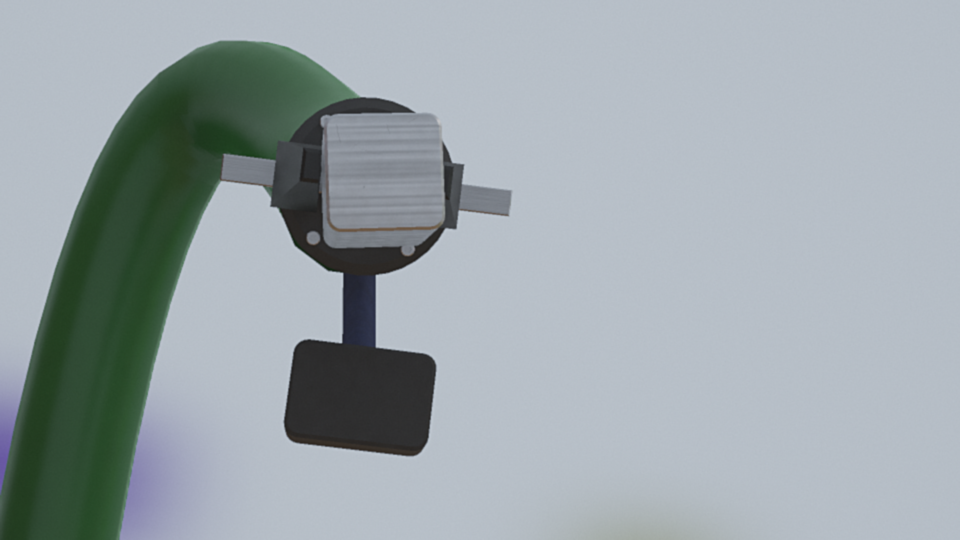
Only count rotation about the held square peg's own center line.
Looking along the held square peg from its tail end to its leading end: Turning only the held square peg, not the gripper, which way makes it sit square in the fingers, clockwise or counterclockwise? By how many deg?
9° counterclockwise
